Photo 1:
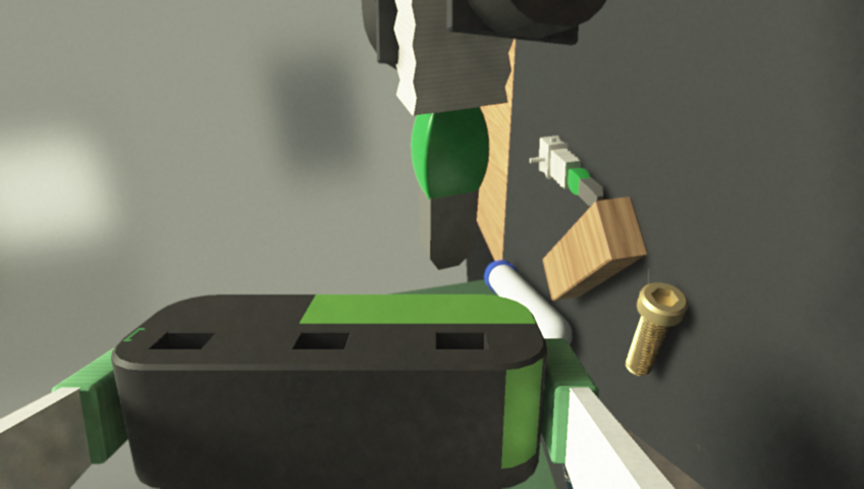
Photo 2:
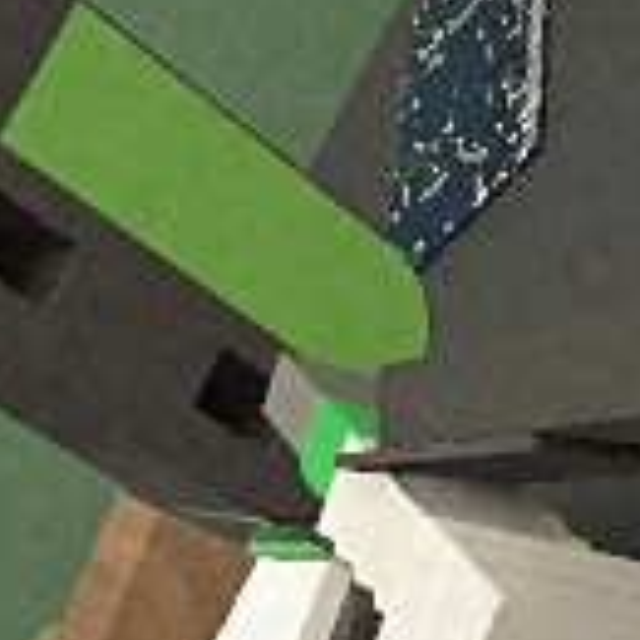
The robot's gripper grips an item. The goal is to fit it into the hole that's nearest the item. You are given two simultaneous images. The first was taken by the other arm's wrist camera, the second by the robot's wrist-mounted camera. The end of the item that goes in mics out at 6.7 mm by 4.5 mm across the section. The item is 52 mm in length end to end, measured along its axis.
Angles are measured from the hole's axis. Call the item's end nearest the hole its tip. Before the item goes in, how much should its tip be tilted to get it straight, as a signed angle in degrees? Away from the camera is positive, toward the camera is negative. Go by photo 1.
-21°

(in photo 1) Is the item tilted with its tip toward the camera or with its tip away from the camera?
It's tilted 21° with its tip away from the camera.

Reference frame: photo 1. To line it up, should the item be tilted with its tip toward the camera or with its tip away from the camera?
Tilt it 21° with its tip toward the camera.

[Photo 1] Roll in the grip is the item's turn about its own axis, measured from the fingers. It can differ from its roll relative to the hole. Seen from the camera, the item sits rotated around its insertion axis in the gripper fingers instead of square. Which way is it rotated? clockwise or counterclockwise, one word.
clockwise

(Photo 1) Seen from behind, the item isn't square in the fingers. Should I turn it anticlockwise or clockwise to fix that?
anticlockwise

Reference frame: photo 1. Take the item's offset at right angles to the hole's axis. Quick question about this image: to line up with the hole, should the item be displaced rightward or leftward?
It should be displaced rightward.

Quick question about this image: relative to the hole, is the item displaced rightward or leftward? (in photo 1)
It's displaced leftward.

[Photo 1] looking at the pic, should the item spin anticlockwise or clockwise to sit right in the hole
clockwise
